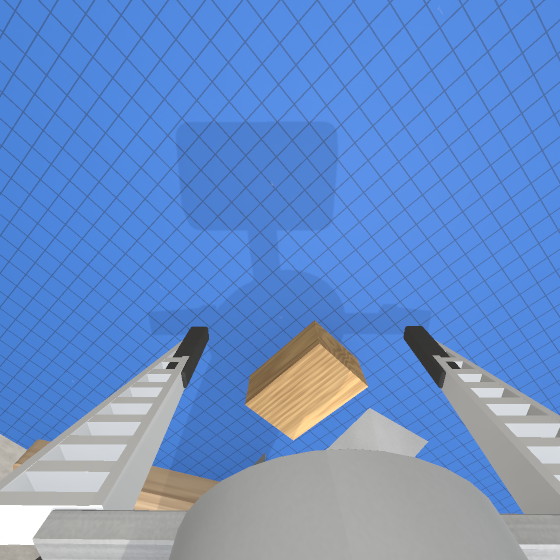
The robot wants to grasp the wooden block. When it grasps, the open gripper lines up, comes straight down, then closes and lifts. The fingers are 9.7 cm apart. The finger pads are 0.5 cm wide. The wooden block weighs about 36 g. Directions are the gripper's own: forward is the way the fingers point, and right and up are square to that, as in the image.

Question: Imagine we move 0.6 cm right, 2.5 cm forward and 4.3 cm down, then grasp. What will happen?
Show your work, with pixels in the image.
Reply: Open fingertips: (234, 370) and (387, 370)
Their height above the table: 0.5 cm
Way in: clear.
The fingers overlap it by 2.0 cm from their tips.
Width at the pads: 6.0 cm
Once gripped, the pads press on it about 25° from head-on.
Weight: about 36 g
Center of mass: (303, 380), 0.3 cm horizontally from the middle of where it's gripped
The pads can hold that.
Answer: It's held firmly, and lifts cleanly.

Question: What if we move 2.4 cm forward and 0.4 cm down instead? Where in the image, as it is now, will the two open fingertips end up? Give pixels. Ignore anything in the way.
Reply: (220, 316) and (386, 315)

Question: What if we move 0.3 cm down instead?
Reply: (209, 338) and (402, 337)
